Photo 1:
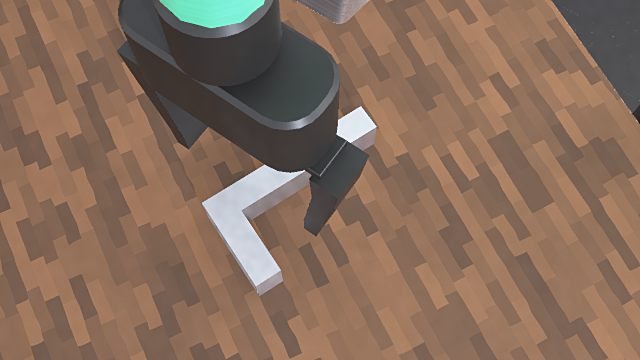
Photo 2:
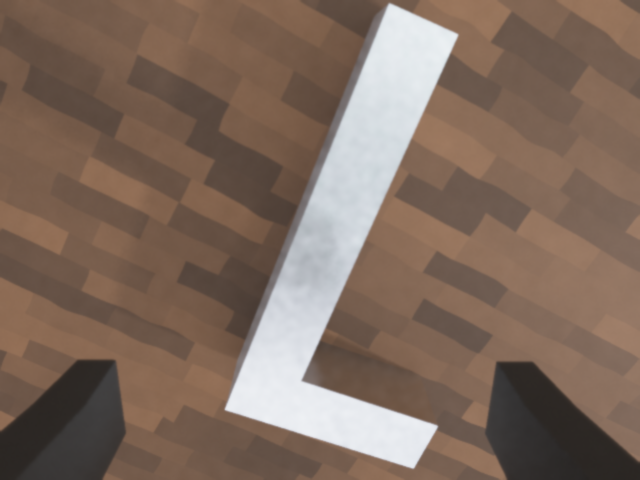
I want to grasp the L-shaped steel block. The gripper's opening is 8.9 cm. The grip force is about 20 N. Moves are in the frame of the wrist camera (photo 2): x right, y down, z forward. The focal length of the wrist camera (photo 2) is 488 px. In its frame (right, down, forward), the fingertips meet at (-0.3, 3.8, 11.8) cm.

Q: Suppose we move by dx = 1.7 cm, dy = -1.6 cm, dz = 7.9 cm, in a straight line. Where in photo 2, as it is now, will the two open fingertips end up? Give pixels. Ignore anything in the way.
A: (242, 293) and (463, 295)

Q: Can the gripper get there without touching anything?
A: No
